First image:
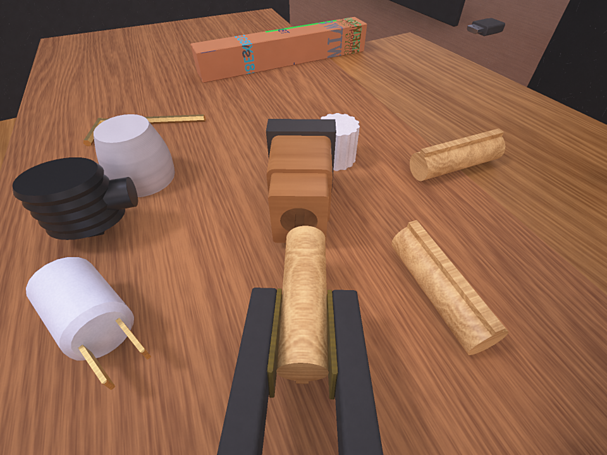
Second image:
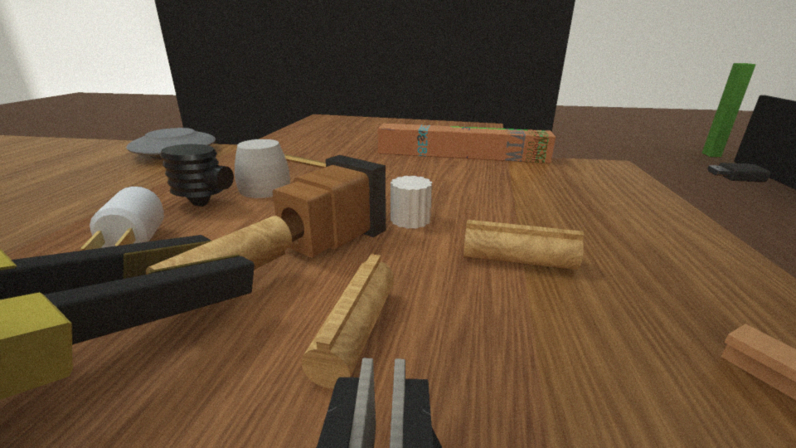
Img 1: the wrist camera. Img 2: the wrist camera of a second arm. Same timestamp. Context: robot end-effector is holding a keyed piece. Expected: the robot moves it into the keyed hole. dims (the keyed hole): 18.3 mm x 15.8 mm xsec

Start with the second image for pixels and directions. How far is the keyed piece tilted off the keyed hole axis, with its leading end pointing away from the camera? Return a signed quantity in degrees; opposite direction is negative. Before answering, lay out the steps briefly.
If it were straight, the keyed piece would be seen about 58° from end-on
It's seen about 58° from end-on
Its back end leans 58 - 58 = 0°
Answer: 0
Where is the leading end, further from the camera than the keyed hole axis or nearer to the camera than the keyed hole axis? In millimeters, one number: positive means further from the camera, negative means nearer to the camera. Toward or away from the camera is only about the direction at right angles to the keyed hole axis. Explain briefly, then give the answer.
The second image: leading end at x=279, y=232, keyed hole at x=292, y=223
The first image: leading end at x=305, y=238, keyed hole at x=298, y=221
Let g be the gap along the axis, d the offset away from the second image's camera, and s the offset downward in the second image
s ≈ 1.3 mm
In the second image it looks 6.6 mm out along the axis: 0.83 g + 0.56 d = 6.6
In the first image it looks 3.1 mm across the axis (right is positive): -0.83 d + 0.55 s = 3.1
Solving: g = 9.9 mm, d = -2.9 mm
Answer: -2.9
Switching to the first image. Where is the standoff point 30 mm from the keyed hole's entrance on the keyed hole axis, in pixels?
x=296, y=282
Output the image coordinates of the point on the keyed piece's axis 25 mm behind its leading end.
x=304, y=293
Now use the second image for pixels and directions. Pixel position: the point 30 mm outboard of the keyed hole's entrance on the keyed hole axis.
x=235, y=249
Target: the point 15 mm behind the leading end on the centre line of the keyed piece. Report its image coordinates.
x=250, y=245
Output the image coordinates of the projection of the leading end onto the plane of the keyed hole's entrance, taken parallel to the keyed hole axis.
x=297, y=224
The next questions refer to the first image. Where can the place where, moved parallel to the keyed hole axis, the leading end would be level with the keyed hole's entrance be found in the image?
x=306, y=221
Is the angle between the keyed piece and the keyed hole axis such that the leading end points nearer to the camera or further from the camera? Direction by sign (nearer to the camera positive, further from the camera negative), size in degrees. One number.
0
